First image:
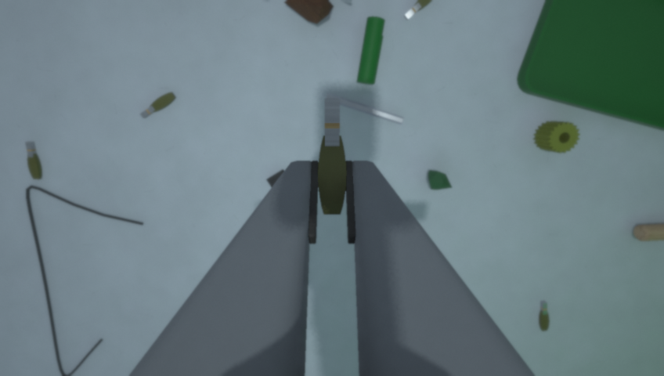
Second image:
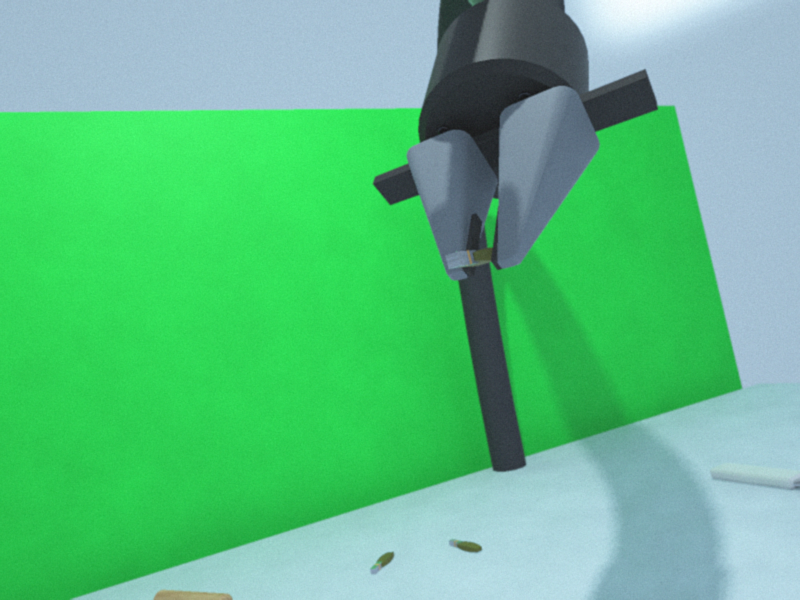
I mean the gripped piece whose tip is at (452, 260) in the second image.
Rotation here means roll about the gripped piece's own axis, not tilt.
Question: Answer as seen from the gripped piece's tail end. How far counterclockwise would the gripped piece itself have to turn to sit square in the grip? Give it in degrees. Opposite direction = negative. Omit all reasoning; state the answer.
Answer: 1

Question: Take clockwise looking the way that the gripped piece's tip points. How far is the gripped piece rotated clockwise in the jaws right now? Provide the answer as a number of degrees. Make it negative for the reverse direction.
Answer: 1
